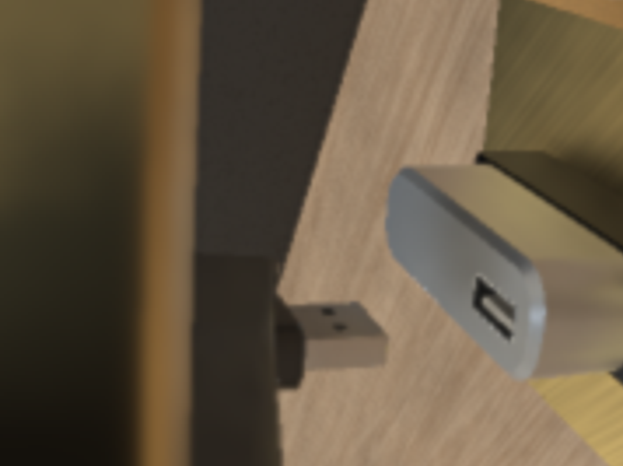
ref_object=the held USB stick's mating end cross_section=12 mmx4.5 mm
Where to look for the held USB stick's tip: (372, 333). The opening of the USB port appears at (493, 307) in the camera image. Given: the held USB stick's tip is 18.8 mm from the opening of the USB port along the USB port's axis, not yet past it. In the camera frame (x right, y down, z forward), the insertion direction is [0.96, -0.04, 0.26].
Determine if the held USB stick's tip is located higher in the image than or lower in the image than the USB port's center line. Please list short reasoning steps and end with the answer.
Tip at (372, 333), USB port at (493, 307)
Gap along the axis ≈ 18.8 mm
Pushed straight in, it lands at (497, 324)
Its miss has a component of 16.5 px toward the bottom of the picture
Scale that way ≈ 7.11 px/mm
Offset = 16.5 / 7.11 = 2.3 mm
So: lower
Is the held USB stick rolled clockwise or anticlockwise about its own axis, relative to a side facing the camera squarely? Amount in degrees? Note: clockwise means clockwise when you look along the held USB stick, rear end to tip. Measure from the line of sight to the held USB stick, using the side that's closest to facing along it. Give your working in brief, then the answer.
Across its tip, its midline runs from (370, 348) to (374, 317)
Square to the camera, that would run from (373, 349) to (371, 316)
So it's rolled about 24° clockwise
So: clockwise, 24 degrees
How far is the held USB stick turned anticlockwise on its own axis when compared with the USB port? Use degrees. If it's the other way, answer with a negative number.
2
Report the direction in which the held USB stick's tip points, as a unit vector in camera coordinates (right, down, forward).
[0.96, -0.02, 0.27]
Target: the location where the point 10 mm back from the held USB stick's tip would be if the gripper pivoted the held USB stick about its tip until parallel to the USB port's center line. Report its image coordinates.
(301, 337)
